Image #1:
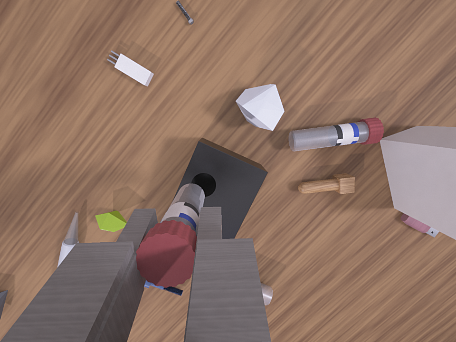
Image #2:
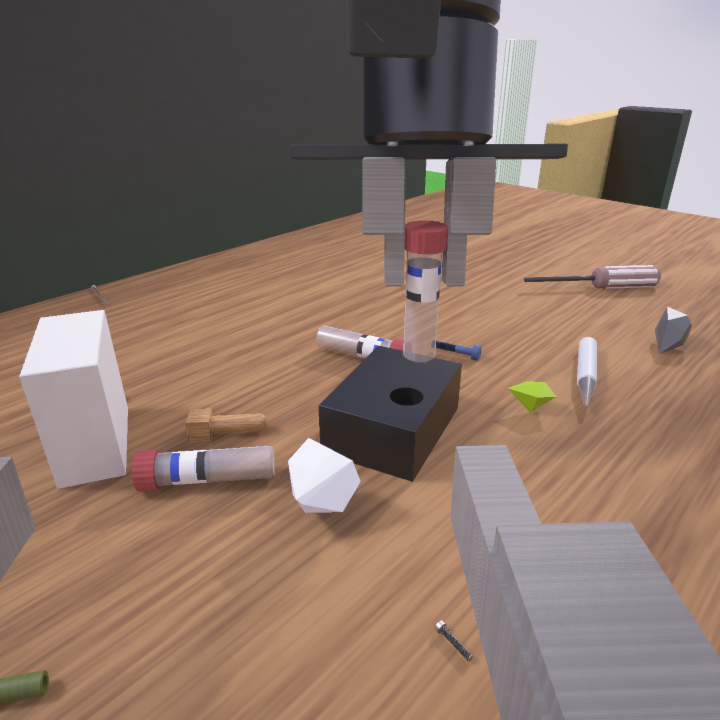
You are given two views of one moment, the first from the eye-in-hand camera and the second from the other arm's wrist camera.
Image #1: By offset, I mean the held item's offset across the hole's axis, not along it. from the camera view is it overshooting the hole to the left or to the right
to the left
